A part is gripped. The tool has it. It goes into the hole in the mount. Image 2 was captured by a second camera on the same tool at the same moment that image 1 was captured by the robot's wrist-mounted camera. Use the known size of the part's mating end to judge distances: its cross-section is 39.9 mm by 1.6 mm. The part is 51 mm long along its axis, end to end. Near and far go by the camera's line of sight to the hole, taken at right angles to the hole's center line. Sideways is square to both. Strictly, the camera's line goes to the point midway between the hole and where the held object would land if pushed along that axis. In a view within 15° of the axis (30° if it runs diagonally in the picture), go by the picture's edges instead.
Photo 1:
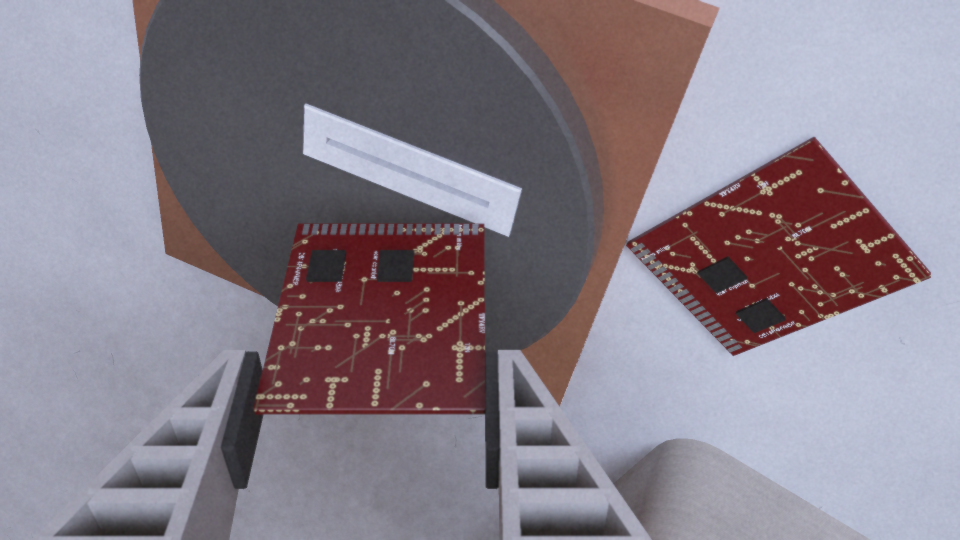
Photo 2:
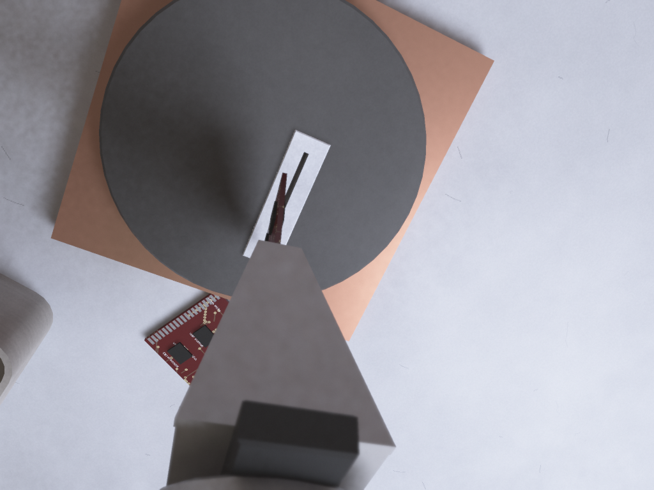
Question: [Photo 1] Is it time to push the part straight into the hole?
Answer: Not yet. Tilt the part's back end 18° left and 12° away from the camera, pivoting on its leading end. Roll it 10° clockwise, as seen from its back end. Move the part 4.4 mm left and 2.0 mm towards the camera. Then guide it straight in.
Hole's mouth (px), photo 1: [406, 172]
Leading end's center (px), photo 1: [391, 225]
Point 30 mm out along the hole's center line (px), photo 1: [342, 255]
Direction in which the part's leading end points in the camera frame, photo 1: [0.00, -0.67, 0.74]
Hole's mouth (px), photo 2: [285, 202]
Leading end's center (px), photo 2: [273, 218]
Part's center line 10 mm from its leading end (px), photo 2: [270, 237]
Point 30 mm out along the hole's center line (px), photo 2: [287, 228]
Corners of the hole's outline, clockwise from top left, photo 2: [304, 151], [308, 153], [267, 249], [262, 247]
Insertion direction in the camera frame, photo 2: [-0.09, -0.36, 0.93]
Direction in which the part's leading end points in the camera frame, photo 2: [0.00, -0.67, 0.74]
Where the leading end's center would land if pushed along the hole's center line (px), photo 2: [273, 206]
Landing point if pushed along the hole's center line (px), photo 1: [418, 189]

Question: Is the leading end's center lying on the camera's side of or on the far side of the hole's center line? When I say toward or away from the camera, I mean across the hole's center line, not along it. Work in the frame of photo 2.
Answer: Far side
